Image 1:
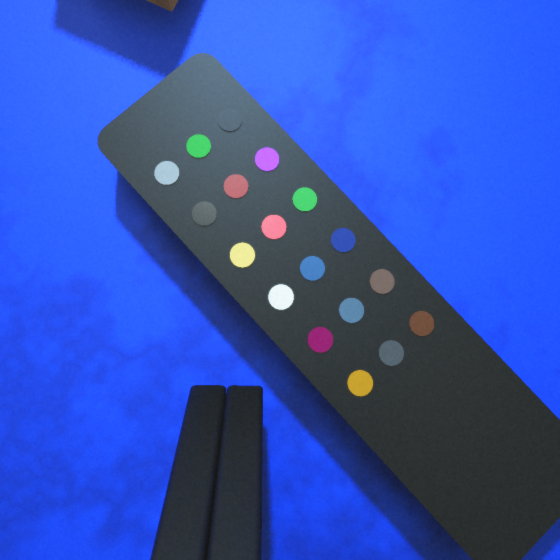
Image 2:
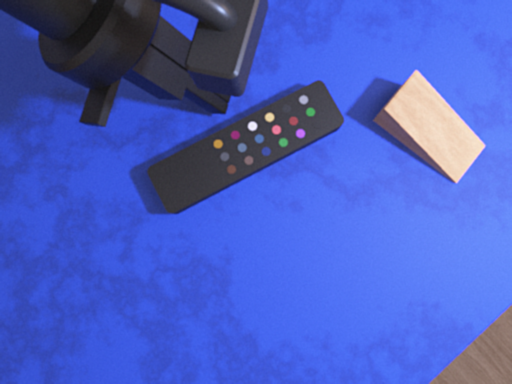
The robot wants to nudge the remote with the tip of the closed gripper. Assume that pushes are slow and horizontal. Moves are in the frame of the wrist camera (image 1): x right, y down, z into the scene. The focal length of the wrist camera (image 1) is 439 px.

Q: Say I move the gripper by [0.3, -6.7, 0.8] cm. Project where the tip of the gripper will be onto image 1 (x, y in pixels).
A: [239, 181]

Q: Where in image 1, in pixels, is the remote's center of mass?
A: [336, 301]

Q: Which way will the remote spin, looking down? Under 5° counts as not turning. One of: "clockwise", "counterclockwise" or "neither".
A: clockwise
